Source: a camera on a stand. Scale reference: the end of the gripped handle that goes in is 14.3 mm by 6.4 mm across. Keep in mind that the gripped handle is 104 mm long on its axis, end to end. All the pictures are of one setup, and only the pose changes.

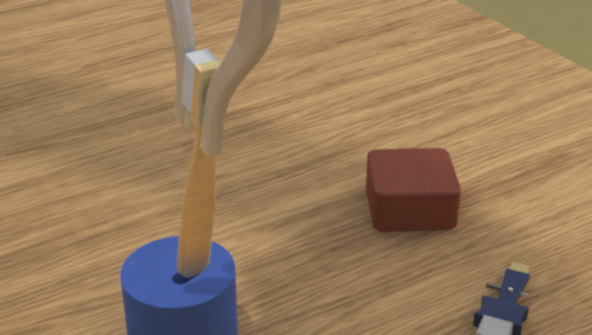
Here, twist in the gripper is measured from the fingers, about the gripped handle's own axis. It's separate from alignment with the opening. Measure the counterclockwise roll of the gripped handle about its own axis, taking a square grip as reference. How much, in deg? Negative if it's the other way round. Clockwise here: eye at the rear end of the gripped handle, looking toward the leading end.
0.0

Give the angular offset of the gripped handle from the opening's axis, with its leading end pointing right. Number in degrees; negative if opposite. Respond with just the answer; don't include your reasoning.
-6.4
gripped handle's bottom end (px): [192, 272]
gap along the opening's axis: 7.4 mm

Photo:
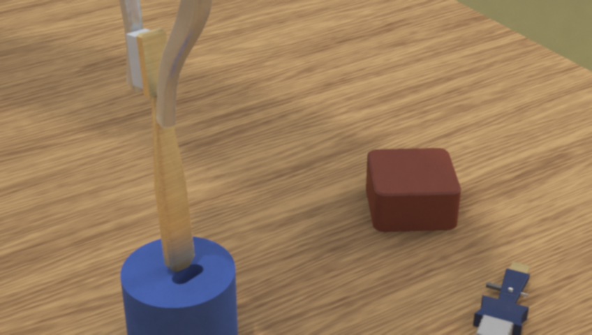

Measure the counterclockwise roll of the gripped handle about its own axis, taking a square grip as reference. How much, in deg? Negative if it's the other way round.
10.1

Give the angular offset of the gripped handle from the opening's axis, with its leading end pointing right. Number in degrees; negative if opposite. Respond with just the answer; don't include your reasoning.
2.5
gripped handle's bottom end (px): [180, 267]
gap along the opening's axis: 0.6 mm

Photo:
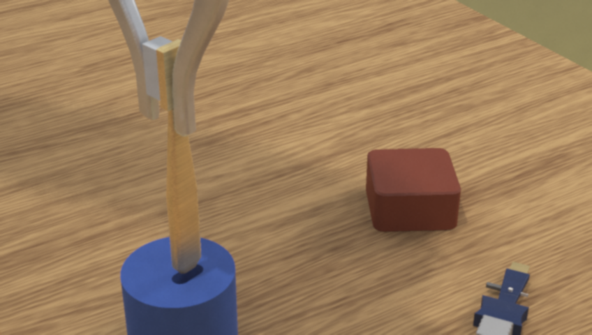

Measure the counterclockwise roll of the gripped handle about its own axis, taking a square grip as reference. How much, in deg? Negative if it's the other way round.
0.0

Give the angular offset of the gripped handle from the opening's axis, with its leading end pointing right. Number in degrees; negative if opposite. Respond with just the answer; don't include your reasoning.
0.0
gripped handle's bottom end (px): [187, 268]
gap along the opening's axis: 3.2 mm

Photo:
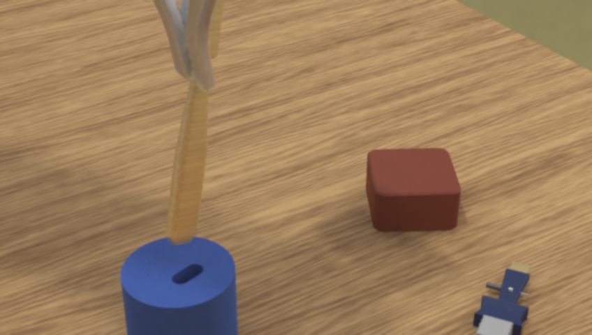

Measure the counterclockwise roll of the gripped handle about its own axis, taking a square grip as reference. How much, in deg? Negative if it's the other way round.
-1.5

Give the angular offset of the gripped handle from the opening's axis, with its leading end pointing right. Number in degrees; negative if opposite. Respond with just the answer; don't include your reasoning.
-10.1
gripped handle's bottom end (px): [180, 242]
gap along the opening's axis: 19.0 mm

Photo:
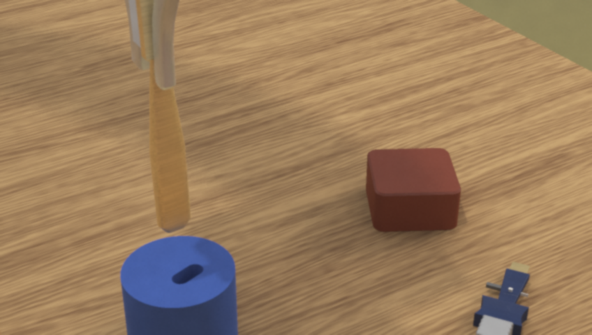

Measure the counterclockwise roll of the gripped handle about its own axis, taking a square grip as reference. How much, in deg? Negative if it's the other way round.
0.0

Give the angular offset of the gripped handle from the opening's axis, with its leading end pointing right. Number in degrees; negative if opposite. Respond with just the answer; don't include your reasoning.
0.8
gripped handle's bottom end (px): [175, 228]
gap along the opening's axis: 26.8 mm

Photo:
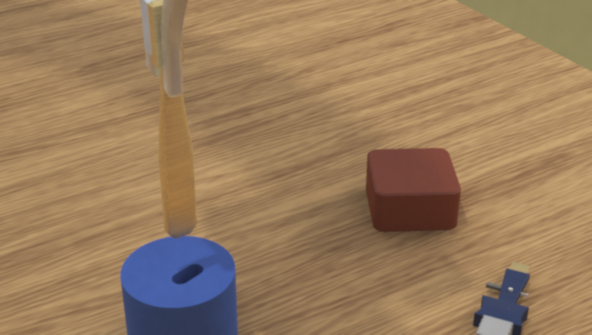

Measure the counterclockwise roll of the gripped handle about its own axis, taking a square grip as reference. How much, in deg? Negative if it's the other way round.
6.7

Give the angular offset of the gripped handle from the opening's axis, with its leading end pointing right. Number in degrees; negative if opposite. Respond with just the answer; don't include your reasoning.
0.0
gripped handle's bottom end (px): [181, 233]
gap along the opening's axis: 19.5 mm

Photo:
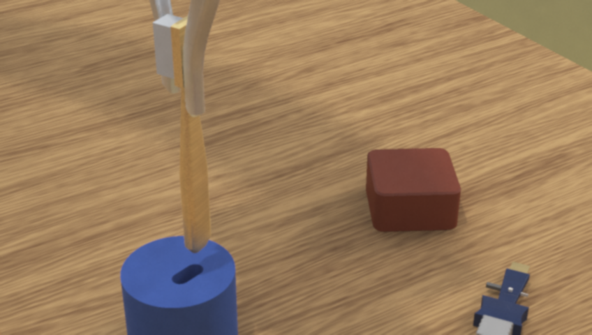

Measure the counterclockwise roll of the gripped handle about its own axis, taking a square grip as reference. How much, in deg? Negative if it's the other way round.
29.5

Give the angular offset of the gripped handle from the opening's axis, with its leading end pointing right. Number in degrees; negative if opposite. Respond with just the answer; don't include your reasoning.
0.0
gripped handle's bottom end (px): [198, 247]
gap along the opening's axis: 10.7 mm

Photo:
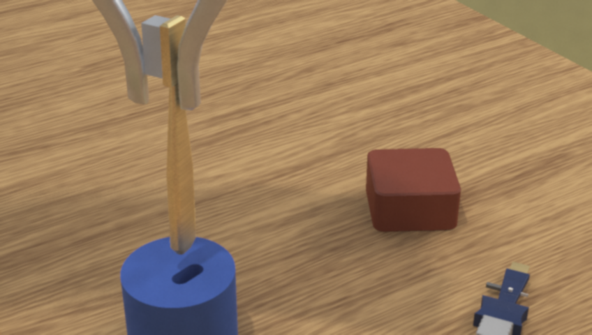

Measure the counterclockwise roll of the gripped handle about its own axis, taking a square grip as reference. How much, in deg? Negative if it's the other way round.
-13.5

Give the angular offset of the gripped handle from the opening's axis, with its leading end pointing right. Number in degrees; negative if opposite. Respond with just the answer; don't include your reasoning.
-1.2
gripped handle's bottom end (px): [183, 249]
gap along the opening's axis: 7.5 mm
